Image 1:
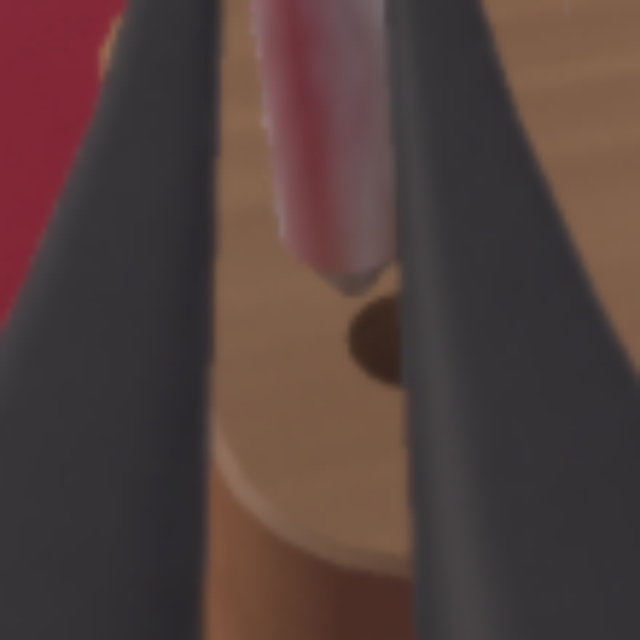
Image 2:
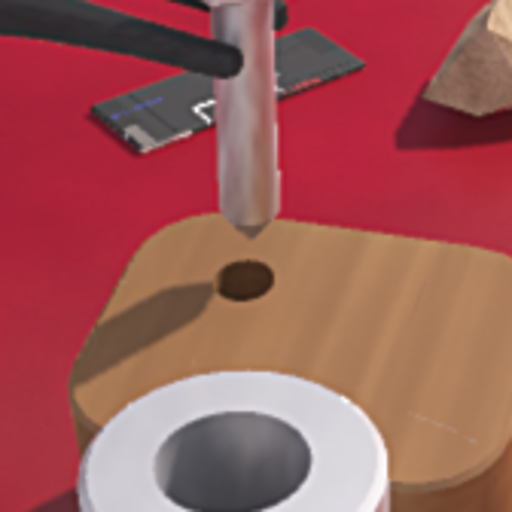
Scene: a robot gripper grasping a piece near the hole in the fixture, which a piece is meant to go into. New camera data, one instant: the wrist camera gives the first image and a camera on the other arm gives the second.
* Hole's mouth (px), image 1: (416, 339)
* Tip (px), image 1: (354, 288)
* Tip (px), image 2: (250, 236)
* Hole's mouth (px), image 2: (244, 280)
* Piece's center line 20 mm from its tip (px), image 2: (245, 111)
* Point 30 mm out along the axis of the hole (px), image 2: (222, 103)
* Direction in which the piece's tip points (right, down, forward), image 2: [0.00, 0.84, 0.54]
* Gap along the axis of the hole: 5 mm
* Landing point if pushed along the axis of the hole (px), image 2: (254, 262)
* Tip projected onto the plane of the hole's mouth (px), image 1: (354, 348)
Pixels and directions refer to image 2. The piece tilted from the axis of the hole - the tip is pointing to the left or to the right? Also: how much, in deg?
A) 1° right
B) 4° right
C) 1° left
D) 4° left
D
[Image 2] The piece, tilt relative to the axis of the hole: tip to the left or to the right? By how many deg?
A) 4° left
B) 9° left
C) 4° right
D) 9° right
A
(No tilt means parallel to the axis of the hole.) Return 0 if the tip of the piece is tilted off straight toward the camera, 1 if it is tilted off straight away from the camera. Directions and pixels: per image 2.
0
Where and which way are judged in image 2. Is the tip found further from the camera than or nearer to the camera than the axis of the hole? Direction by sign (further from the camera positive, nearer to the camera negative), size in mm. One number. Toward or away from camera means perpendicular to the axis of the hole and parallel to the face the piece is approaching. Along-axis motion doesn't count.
3
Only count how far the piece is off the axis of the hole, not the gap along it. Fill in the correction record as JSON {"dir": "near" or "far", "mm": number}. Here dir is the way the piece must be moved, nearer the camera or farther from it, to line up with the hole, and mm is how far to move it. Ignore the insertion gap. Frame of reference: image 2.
{"dir": "near", "mm": 3}
